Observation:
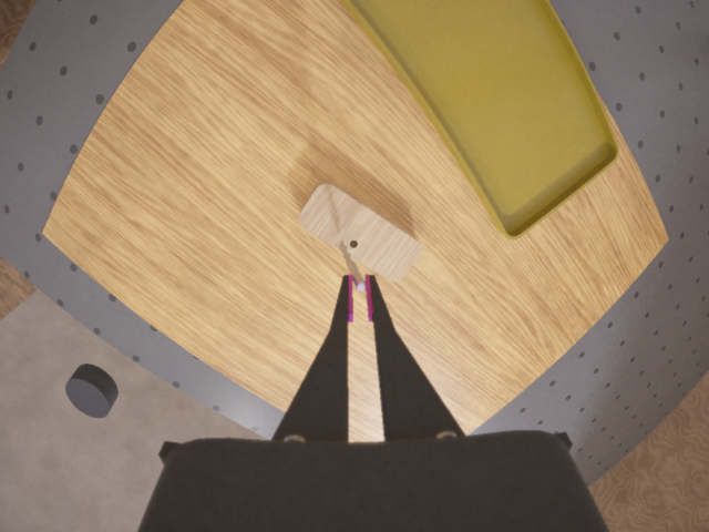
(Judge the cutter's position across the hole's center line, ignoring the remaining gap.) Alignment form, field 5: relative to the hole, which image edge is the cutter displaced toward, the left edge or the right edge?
Left edge

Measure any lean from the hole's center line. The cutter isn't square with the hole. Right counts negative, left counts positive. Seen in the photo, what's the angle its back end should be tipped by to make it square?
4.9°

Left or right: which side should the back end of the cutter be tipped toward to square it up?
Left

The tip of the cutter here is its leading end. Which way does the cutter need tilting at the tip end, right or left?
Right

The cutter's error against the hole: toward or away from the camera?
Toward
